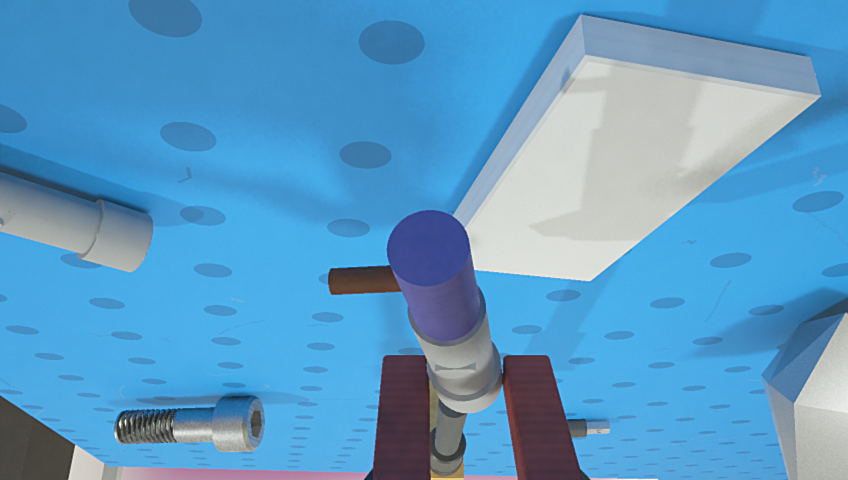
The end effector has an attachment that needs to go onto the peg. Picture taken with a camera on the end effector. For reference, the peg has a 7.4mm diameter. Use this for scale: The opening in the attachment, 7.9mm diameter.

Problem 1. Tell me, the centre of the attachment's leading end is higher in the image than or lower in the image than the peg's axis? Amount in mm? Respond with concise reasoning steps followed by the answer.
Leading end at [468, 378], peg at [454, 402]
Gap along the axis ≈ 30.0 mm
Pushed straight on, it lands at [460, 410]
Its miss has a component of 8.0 px down in the image
Scale that way ≈ 4.3 px/mm
Offset = 8.0 / 4.3 = 1.9 mm
Final answer: 1.9 mm lower
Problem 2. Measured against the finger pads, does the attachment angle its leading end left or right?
Right
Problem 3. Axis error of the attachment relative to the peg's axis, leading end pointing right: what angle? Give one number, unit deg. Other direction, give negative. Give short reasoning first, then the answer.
Leading end at [468, 378]
50 mm back along its center line: [440, 287]
If it were straight, that would be at [489, 285]
The difference has a component of 48.8 px left
At about 7.57 px/mm, that's 48.8 / 7.57 = 6.4 mm
Its back end leans asin(6.4 / 50) = 7° that way, so its leading end points right
Final answer: 7
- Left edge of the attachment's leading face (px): [433, 379]
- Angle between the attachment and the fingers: 50°
